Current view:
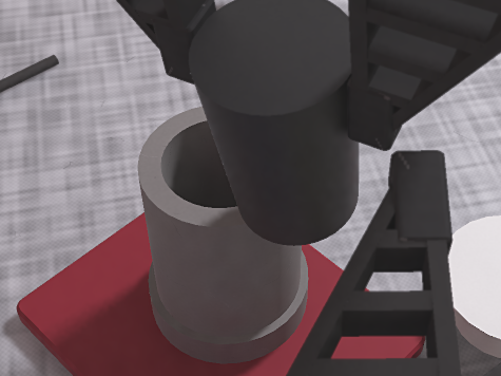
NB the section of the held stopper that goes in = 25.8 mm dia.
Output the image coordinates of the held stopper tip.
[297, 192]
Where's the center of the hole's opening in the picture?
[222, 161]
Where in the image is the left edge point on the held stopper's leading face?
[237, 198]
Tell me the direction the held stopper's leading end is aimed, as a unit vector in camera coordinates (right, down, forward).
[0.08, 0.60, 0.80]
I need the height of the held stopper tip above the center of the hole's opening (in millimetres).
9 mm
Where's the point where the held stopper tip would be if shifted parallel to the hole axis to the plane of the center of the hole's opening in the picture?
[296, 221]
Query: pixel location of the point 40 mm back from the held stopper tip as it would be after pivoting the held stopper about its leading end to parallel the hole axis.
[303, 33]
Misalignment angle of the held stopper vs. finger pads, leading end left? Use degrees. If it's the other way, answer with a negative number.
-3
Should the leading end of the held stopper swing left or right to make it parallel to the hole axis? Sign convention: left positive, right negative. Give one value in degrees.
+7
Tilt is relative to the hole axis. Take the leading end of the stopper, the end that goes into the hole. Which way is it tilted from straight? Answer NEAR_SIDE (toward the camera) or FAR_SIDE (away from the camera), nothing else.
FAR_SIDE
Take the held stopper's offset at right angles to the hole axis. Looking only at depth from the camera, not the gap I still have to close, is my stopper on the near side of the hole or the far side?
It's on the near side.
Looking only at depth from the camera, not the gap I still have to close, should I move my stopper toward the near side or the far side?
Toward the far side.
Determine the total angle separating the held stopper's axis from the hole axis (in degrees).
9 deg
